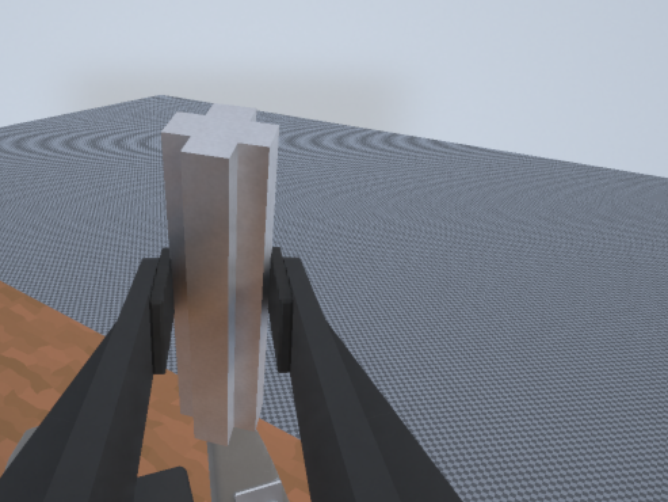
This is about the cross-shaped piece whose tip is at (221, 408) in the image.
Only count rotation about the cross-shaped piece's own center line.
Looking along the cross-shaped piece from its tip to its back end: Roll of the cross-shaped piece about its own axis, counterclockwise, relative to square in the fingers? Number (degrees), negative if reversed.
16
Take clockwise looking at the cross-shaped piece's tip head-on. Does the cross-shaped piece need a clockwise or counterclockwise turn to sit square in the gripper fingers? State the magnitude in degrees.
clockwise, 16 degrees
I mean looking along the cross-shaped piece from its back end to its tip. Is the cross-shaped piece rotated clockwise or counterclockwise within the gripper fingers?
clockwise
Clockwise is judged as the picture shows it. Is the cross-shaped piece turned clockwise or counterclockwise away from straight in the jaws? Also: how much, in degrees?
clockwise, 16 degrees
